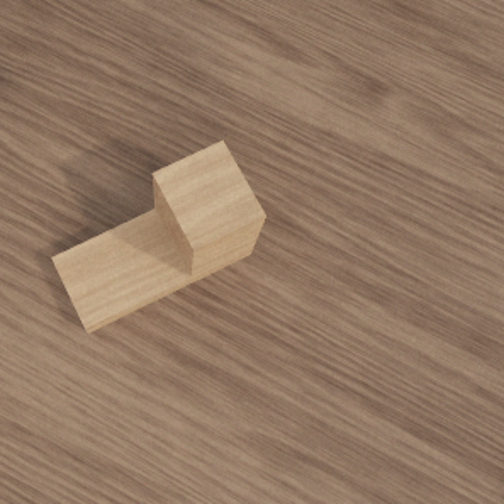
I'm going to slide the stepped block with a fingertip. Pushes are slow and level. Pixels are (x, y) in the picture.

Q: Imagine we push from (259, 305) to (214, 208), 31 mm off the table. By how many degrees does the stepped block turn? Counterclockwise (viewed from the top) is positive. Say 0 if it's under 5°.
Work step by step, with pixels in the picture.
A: In the picture, it goes mostly up.
The center of mass is at (181, 232).
The push's line passes right of the center of mass.
Pushing up, right of the center of mass, turns it counterclockwise.
Answer: 23
